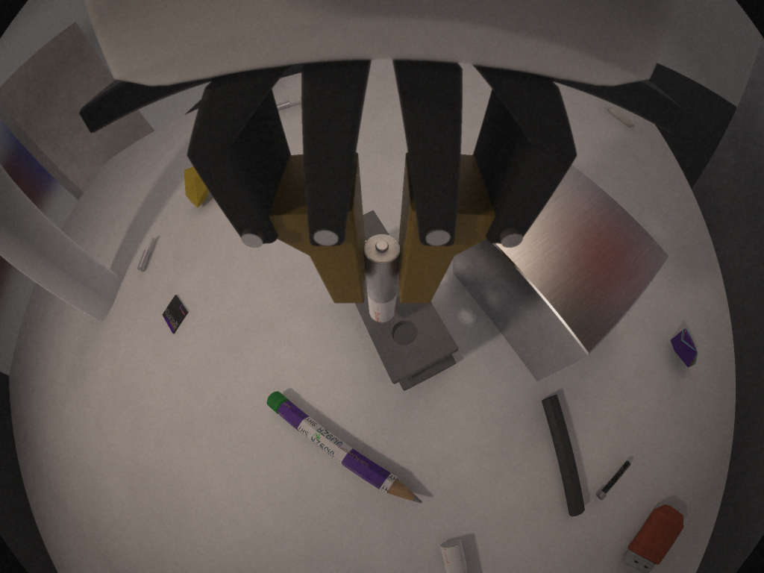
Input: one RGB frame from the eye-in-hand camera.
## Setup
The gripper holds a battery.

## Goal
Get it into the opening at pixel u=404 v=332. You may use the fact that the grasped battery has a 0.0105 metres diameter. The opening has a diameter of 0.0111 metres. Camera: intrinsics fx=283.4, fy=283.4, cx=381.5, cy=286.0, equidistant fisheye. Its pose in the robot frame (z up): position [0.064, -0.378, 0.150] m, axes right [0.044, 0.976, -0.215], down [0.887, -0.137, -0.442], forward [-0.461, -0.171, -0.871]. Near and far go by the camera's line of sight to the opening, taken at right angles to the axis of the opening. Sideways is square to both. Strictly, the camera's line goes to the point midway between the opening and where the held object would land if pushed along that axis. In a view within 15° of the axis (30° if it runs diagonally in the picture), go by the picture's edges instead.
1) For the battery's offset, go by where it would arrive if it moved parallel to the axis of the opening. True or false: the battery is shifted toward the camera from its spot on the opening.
False
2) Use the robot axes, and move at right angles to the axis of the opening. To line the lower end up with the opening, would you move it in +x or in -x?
+x
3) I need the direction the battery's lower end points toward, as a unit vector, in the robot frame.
[0.02, -0.22, -0.98]
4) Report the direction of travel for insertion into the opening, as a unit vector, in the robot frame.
[0.00, 0.00, -1.00]
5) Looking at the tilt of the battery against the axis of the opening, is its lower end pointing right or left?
Left
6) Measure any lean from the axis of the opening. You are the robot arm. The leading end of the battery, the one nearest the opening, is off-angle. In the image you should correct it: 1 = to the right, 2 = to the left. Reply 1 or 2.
1
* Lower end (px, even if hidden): (382, 311)
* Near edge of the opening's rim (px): (410, 343)
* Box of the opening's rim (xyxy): [391, 320, 417, 345]
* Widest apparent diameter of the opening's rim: 26 px
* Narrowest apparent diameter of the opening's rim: 24 px
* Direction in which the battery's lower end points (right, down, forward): [0.00, 0.48, 0.88]
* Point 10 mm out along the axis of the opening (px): (401, 325)
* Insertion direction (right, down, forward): [0.22, 0.44, 0.87]
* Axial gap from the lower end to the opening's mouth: 8 mm
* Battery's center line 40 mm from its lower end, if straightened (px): (352, 260)
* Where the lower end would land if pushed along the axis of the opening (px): (385, 317)
